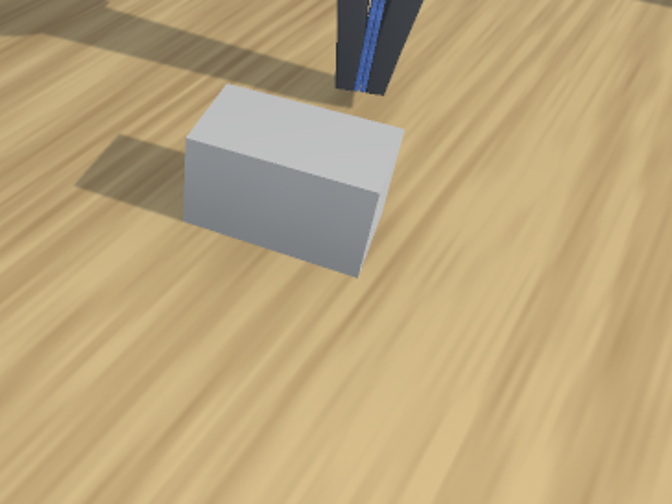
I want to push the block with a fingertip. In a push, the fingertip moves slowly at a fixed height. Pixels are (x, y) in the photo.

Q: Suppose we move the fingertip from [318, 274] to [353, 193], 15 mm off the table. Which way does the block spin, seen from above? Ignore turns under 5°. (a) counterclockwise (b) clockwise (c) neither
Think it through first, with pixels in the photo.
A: In the photo, it goes mostly up.
The center of mass is at [289, 177]. Projected to the push's height, it's at [290, 169].
The push's line passes right of the center of mass.
Pushing up, right of the center of mass, turns it counterclockwise.
Answer: a
